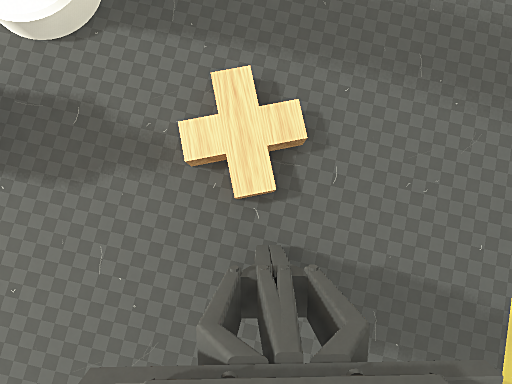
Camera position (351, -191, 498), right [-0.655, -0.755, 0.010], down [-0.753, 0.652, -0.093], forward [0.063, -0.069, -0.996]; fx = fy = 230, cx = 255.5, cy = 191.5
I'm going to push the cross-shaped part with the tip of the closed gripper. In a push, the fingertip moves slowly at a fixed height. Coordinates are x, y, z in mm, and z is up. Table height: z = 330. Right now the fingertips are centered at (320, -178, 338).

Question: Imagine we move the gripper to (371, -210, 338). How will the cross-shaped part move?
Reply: It slides along with almost no turn.

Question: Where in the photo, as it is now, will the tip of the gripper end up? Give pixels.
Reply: (255, 175)

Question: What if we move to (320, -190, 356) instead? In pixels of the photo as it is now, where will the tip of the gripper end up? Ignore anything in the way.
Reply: (285, 254)
